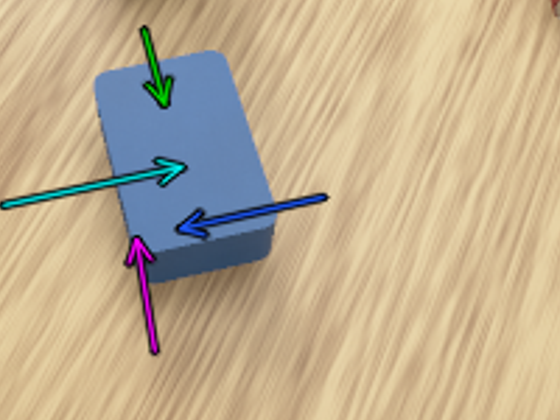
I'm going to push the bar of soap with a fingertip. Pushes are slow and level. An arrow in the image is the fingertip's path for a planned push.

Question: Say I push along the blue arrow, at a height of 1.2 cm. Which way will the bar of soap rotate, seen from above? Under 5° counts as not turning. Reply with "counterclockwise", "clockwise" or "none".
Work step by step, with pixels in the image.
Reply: The push goes from (324, 197) to (180, 228).
In the image, it goes mostly left.
The center of mass is at (182, 165).
The push's line passes below the center of mass.
Pushing left, below the center of mass, turns it clockwise.
Answer: clockwise
